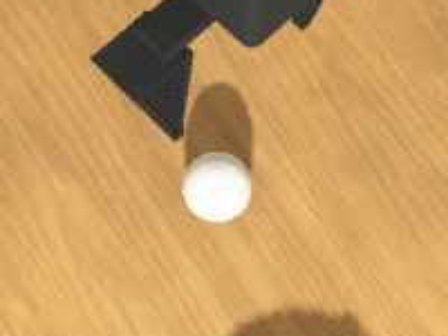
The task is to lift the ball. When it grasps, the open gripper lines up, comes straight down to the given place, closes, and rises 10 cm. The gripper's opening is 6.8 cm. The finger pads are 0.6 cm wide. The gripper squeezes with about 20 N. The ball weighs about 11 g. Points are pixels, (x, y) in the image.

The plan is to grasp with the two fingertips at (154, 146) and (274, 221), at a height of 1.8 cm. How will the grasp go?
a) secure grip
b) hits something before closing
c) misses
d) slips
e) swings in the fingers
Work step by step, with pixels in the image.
Way in: clear.
The fingers overlap it by 1.4 cm from their tips.
Width at the pads: 3.2 cm
Once gripped, the pads press on it about 10° from head-on.
Weight: about 11 g
Center of mass: (217, 186), 0.0 cm horizontally from the middle of where it's gripped
The pads can hold that.
Answer: a
